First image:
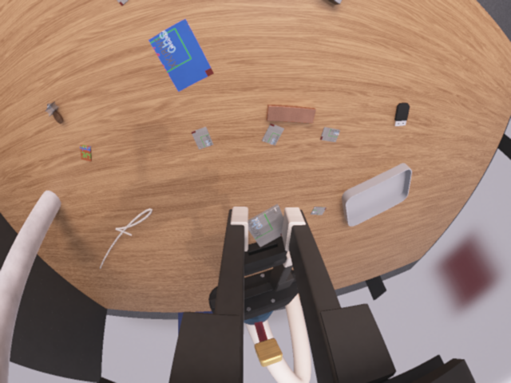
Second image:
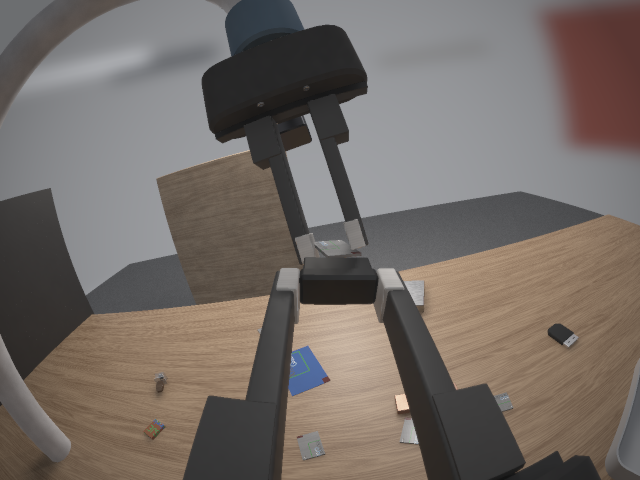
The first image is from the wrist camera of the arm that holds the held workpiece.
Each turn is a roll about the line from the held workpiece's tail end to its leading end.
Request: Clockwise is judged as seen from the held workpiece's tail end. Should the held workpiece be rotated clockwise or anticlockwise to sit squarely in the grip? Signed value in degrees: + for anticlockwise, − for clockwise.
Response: -22
